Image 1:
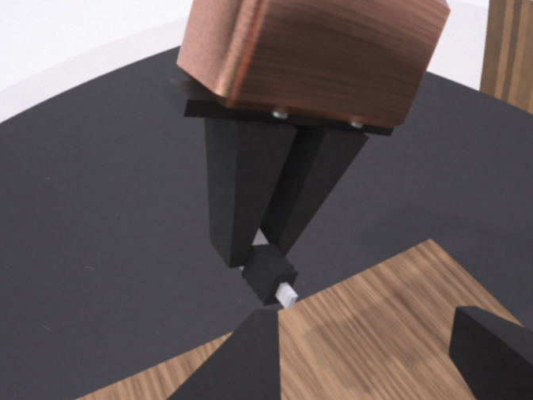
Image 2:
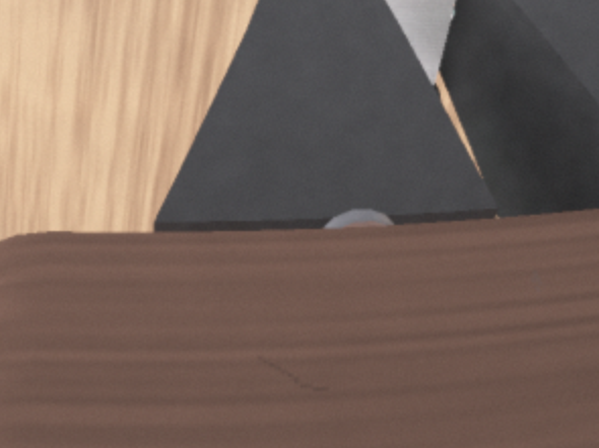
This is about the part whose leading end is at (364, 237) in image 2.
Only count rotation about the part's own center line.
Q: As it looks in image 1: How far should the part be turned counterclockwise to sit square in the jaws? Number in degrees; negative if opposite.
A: 1.6
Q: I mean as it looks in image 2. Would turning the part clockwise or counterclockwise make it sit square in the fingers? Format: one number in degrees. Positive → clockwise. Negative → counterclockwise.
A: 1.6
